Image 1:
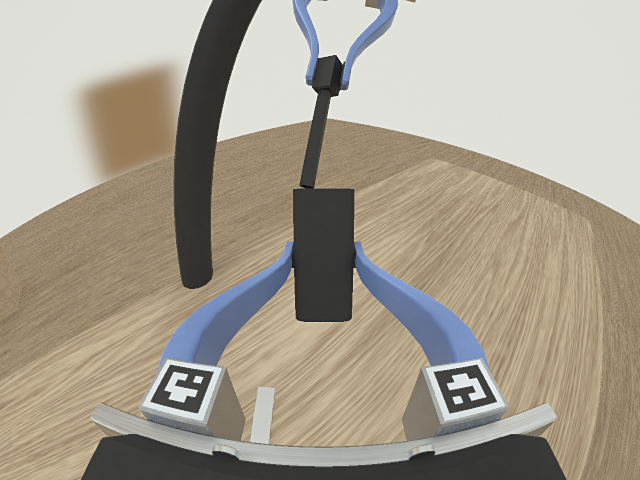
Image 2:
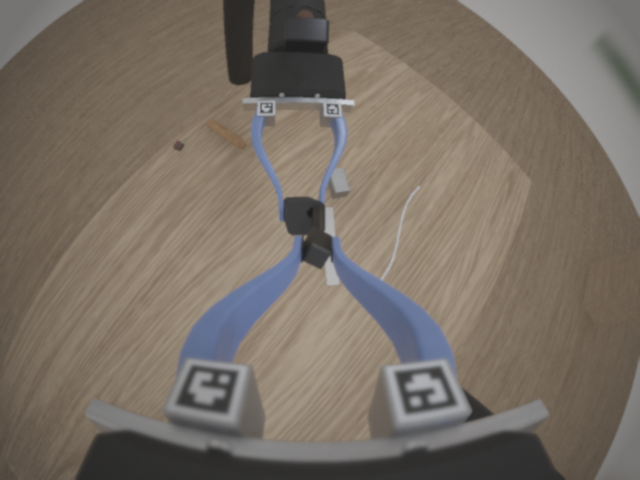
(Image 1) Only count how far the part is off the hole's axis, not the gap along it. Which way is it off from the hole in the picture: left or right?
Left
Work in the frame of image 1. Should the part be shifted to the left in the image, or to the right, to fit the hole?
It should be shifted to the right.
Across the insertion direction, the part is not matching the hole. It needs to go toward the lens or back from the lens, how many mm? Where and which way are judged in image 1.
Back from the lens, 2.8 mm.
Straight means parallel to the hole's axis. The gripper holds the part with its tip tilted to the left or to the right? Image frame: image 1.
The tip is tilted to the left.
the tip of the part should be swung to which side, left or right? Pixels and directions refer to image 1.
right
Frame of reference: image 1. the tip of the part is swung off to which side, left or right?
left
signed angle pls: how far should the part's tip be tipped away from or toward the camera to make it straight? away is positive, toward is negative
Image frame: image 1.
+11°
